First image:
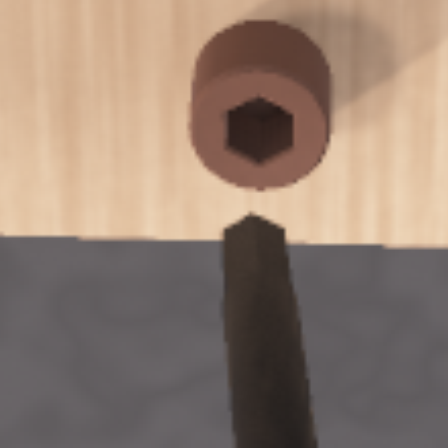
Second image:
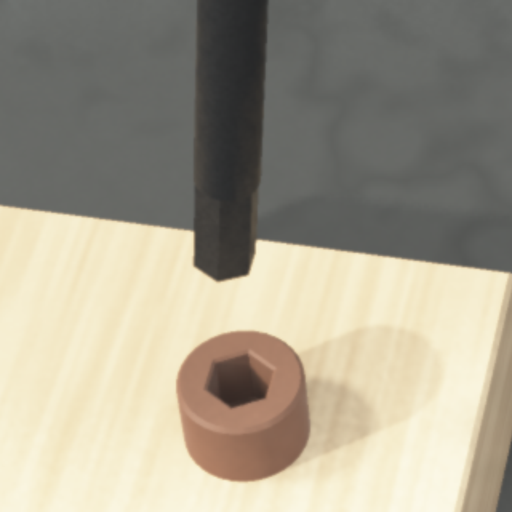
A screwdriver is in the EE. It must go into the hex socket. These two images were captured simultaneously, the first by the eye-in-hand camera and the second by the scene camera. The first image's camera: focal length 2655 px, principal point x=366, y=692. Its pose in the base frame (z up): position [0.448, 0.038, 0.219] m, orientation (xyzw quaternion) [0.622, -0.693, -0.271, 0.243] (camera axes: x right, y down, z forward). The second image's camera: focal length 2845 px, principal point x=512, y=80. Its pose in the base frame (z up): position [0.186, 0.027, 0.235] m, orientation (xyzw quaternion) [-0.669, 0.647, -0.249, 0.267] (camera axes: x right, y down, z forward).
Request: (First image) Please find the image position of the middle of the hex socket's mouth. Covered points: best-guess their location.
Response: x=259, y=131

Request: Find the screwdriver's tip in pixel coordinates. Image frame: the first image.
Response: x=253, y=243

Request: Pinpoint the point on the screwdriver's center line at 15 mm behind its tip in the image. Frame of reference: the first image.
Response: x=263, y=339

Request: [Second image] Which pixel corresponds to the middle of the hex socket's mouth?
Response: x=240, y=378

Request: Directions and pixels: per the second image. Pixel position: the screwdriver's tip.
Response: x=224, y=262

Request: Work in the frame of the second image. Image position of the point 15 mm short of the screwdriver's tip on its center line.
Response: x=228, y=133

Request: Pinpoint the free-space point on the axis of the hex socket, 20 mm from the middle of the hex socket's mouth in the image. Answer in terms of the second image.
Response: x=220, y=235

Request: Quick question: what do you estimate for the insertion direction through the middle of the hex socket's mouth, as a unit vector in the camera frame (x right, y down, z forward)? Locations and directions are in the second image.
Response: [0.01, 0.68, 0.73]

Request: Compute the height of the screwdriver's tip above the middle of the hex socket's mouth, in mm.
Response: 16

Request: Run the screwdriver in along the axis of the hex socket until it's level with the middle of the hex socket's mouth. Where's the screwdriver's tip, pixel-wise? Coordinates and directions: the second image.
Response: x=240, y=378

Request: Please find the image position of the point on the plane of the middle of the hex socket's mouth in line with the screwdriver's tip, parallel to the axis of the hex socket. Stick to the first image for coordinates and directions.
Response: x=259, y=131

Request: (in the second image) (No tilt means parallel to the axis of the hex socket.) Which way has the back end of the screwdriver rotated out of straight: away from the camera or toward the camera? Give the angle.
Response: Away from the camera, 4°

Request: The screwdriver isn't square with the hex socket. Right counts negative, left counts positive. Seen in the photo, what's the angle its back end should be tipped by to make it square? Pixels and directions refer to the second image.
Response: 7°

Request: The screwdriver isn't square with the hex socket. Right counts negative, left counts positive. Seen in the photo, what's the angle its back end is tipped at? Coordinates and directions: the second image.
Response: -7°

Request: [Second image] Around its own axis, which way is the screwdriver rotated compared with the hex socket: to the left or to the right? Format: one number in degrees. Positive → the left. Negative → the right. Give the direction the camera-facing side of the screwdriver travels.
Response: -2
